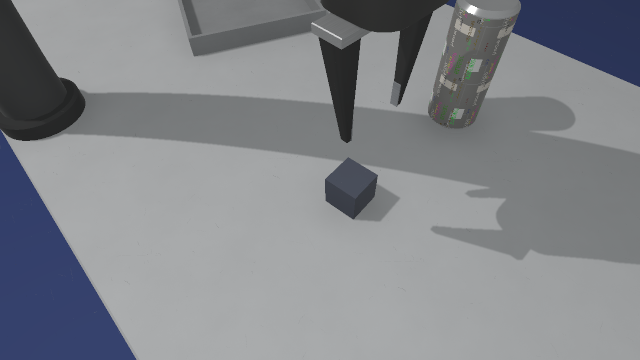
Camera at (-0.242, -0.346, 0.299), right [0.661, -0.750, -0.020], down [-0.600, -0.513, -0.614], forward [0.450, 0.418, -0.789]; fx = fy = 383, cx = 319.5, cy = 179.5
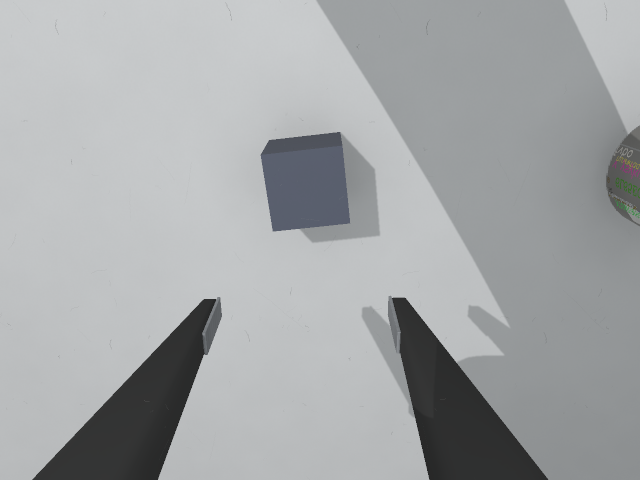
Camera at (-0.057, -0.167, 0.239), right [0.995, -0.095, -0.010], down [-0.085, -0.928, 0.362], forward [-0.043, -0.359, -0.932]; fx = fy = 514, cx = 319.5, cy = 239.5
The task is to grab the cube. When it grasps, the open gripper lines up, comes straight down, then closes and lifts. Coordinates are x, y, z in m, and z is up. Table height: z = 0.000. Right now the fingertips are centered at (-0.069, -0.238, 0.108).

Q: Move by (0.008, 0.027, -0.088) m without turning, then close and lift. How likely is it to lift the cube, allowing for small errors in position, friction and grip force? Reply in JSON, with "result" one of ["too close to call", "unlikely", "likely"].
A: {"result": "too close to call"}
